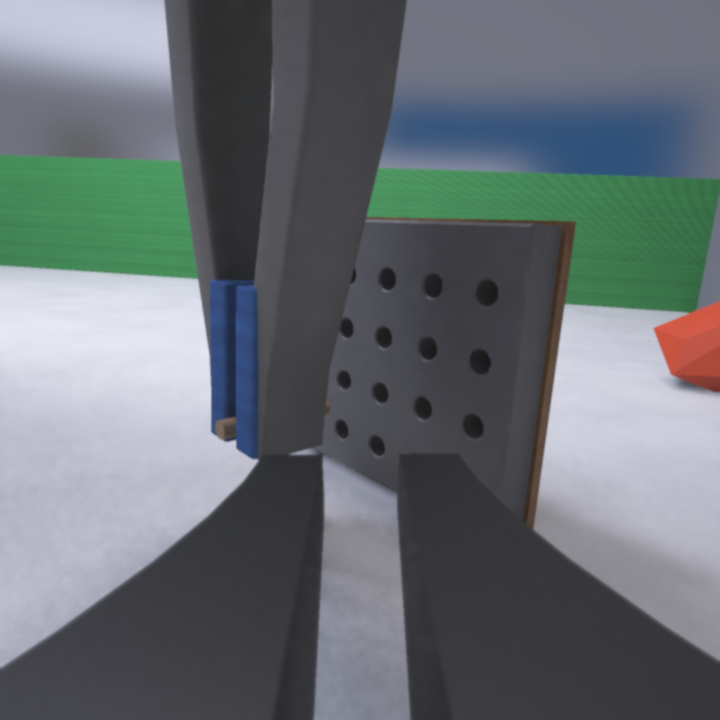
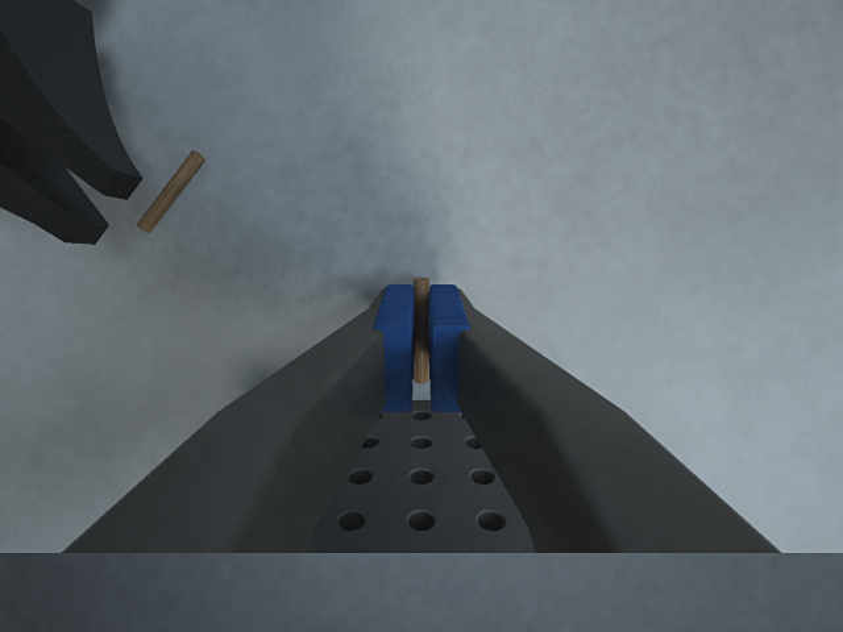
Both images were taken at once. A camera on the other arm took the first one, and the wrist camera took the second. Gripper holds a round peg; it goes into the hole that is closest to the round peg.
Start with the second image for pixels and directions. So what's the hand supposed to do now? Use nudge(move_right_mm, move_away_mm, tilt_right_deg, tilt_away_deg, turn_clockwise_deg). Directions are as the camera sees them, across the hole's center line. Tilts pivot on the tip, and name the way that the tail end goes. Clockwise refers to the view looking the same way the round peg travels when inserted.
nudge(0.0, -0.6, 0, 0, 0)
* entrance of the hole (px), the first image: (379, 393)
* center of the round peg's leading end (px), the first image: (324, 407)
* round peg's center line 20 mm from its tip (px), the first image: (270, 419)
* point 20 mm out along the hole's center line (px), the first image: (334, 403)
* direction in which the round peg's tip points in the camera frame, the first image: [0.75, -0.11, 0.66]
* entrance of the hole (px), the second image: (421, 441)
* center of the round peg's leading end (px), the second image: (421, 380)
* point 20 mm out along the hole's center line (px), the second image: (421, 391)
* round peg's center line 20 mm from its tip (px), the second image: (421, 325)
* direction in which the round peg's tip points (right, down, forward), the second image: [0.00, 0.96, 0.29]
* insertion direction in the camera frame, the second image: [0.00, 0.96, 0.29]
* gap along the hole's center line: 23.9 mm
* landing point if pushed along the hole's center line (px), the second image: (421, 441)
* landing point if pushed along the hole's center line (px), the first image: (379, 395)
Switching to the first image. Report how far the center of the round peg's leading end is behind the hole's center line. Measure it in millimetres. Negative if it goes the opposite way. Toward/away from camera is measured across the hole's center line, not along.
+0.2
